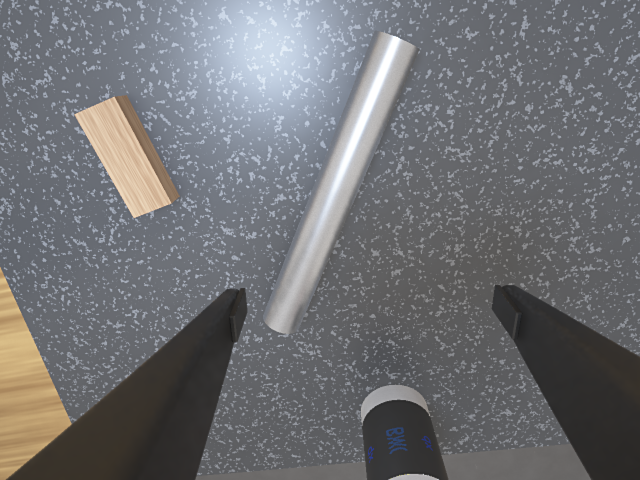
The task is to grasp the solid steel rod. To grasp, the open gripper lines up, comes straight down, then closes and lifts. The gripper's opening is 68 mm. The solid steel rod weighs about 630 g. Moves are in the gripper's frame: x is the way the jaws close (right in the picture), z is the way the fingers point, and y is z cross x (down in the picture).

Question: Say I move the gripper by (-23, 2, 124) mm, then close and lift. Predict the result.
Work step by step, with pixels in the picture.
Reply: Open fingertips: (245, 191) and (369, 189)
Their height above the table: 19 mm
Way in: clear.
The fingers overlap it by 5 mm from their tips.
They meet a corner or a slope.
That's too steep for friction to hold.
Answer: It slips out of the fingers as they lift.

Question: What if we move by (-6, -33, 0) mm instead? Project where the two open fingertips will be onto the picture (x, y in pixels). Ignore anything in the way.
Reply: (209, 186) and (482, 181)

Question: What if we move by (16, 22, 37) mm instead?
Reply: (311, 301) and (493, 299)

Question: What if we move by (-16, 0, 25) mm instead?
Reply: (213, 263) and (418, 260)

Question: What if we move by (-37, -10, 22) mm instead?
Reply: (140, 238) and (352, 234)

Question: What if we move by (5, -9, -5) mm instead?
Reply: (259, 277) and (524, 273)

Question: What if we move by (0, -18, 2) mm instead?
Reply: (243, 238) and (499, 234)
